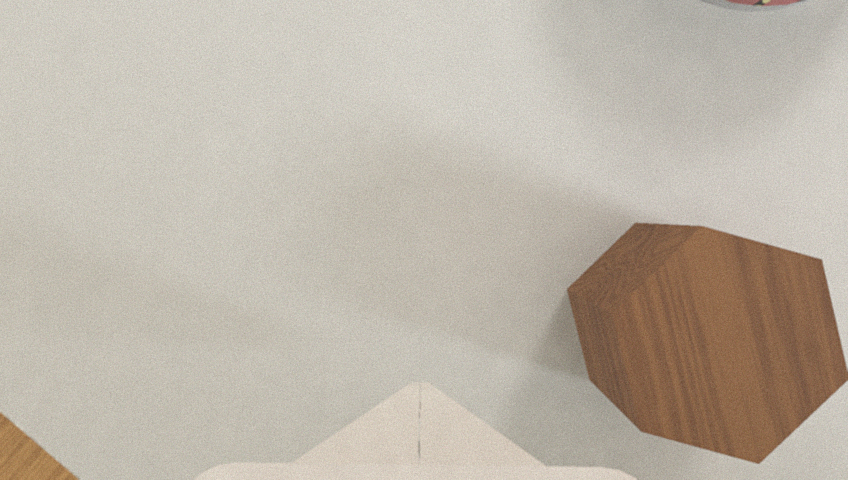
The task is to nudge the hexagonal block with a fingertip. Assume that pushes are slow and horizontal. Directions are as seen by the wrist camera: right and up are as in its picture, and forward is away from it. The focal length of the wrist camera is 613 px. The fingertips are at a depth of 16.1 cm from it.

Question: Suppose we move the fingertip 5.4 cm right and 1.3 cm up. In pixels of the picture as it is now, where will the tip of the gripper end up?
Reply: (627, 346)

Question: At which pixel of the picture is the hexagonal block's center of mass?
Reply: (689, 328)

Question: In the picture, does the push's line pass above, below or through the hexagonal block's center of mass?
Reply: Through it

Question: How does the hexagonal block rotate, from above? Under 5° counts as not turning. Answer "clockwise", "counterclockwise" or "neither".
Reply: neither
